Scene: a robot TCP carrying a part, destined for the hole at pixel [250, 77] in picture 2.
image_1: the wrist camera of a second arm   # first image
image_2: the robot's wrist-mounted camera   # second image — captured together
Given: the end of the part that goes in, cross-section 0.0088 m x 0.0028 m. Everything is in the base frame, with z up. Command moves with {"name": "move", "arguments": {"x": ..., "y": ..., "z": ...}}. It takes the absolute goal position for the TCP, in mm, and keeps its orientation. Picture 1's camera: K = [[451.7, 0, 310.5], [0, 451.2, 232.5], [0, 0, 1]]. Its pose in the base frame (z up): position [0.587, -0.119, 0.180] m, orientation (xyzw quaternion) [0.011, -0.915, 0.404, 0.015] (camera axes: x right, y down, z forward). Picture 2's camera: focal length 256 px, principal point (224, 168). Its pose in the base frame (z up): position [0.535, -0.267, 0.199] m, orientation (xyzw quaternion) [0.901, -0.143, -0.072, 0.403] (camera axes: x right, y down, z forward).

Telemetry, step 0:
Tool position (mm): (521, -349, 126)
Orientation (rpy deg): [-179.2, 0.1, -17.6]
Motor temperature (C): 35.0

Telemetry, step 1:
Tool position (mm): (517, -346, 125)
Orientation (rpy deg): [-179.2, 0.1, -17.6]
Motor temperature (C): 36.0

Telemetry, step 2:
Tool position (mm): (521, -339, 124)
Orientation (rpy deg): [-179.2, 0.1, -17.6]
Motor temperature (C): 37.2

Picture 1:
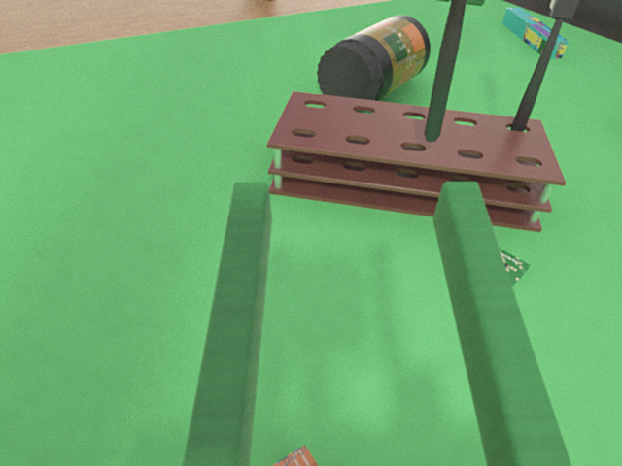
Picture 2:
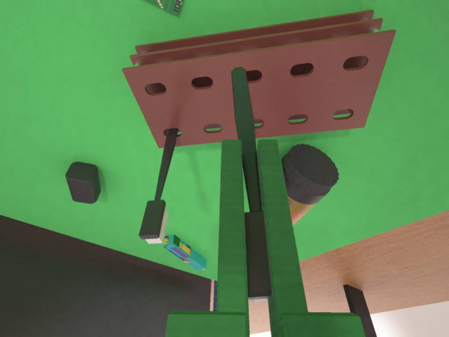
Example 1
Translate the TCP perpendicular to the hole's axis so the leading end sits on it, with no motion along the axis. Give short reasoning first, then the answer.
Now at (521, -339, 124)
Move by (5, -15, 0)
x: 521 + 5 = 526
y: -339 - 15 = -354
z: 124 + 0 = 124
Answer: {"name": "move", "arguments": {"x": 526, "y": -354, "z": 124}}
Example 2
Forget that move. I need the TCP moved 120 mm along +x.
{"name": "move", "arguments": {"x": 641, "y": -339, "z": 124}}
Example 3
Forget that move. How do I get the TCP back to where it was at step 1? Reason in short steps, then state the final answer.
Now at (521, -339, 124)
Move by (-4, -7, 1)
x: 521 - 4 = 517
y: -339 - 7 = -346
z: 124 + 1 = 125
Answer: {"name": "move", "arguments": {"x": 517, "y": -346, "z": 125}}
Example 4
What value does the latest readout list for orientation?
[-179.2, 0.1, -17.6]
